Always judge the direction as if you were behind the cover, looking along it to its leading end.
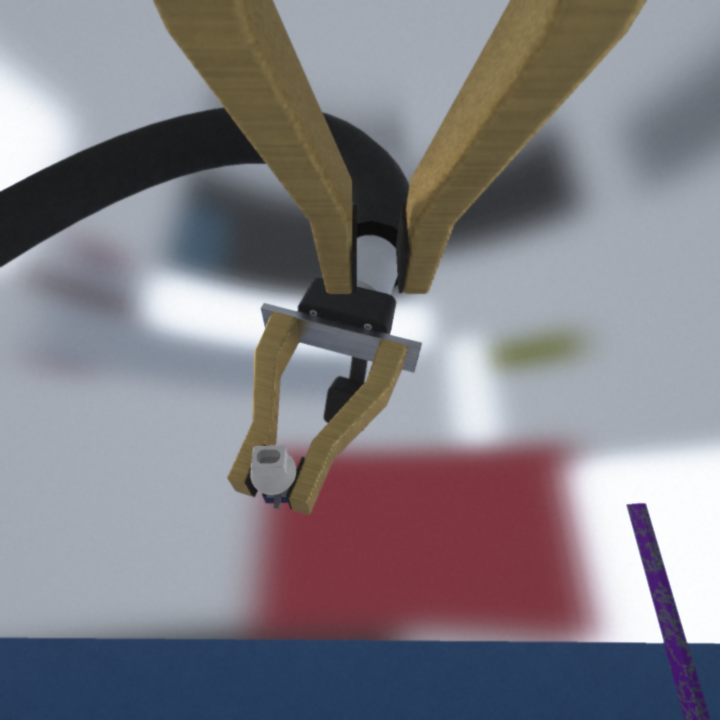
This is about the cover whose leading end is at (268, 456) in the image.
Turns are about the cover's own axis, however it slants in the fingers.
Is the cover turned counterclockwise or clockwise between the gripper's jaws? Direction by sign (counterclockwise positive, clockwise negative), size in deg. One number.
-20
